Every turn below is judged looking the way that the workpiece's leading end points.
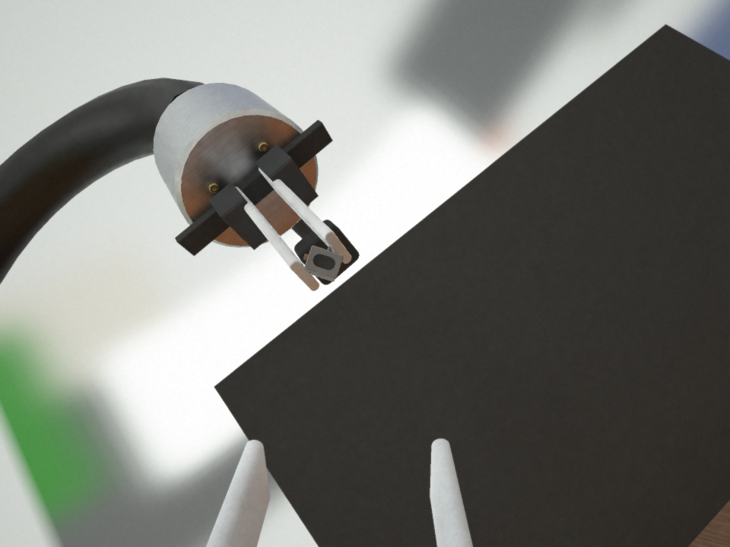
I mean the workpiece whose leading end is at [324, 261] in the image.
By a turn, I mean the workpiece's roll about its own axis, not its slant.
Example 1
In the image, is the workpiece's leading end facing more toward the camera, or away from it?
toward
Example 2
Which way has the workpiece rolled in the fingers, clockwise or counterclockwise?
clockwise
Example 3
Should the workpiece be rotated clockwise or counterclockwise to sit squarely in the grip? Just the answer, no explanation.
counterclockwise
